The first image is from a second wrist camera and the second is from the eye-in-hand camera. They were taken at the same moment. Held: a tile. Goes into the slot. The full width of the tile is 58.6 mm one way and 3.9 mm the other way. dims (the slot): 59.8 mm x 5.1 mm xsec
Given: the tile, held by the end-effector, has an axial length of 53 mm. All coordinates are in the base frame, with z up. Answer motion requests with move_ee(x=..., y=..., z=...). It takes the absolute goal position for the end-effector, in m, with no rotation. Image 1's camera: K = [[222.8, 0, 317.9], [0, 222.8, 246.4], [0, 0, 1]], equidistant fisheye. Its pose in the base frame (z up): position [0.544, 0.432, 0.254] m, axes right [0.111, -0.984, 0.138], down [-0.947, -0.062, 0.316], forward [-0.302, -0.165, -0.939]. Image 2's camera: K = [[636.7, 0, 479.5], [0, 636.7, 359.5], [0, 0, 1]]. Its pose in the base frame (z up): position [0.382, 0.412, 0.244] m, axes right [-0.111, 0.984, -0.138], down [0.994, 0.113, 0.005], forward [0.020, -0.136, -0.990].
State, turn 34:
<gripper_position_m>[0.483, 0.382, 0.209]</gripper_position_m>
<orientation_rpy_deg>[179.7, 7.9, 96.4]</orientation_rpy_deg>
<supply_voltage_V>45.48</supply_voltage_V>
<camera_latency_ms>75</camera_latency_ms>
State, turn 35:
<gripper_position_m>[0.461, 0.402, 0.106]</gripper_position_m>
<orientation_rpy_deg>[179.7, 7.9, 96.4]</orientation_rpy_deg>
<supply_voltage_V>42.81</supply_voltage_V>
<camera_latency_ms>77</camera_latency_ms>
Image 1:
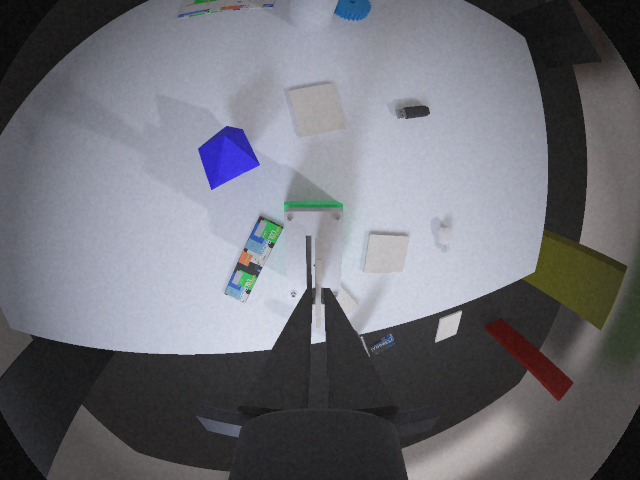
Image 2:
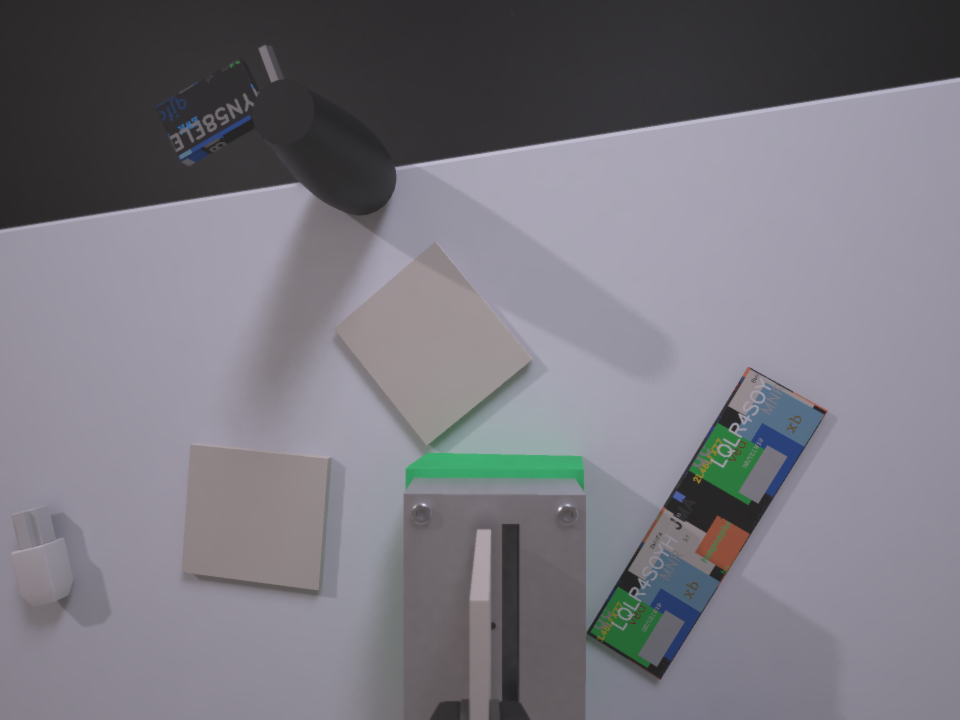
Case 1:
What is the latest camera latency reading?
77 ms
